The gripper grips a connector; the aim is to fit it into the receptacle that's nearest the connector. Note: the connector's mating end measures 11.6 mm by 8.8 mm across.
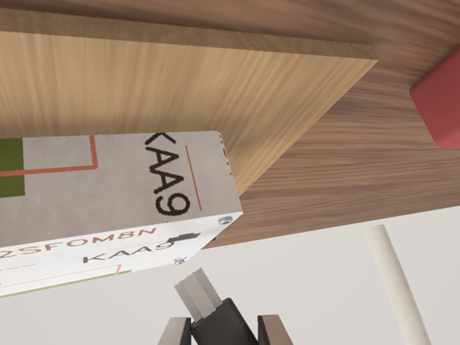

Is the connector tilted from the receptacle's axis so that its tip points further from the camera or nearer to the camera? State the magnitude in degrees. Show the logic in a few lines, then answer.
If it were straight, the connector would be seen about 84° from end-on
It's seen about 91° from end-on
Its rear end leans 91 - 84 = 7° further from the camera, so its tip points nearer to the camera
Final answer: 7° nearer
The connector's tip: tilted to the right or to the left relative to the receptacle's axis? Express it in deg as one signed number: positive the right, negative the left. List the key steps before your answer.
Tip at [187, 276]
20 mm back along its center line: [217, 324]
If it were straight, that would be at [199, 333]
The difference has a component of 19.3 px to the right
At about 2.85 px/mm, that's 19.3 / 2.85 = 6.8 mm
Its rear end leans asin(6.8 / 20) = 20° that way, so its tip points to the left
Final answer: -20
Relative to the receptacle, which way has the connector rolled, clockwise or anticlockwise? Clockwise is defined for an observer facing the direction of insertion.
Anticlockwise
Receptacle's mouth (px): [183, 237]
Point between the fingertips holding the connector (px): [224, 337]
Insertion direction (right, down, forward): [-0.25, -0.90, 0.35]
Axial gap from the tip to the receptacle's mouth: 13.2 mm
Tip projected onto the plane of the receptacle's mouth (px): [180, 241]
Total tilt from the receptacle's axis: 21°
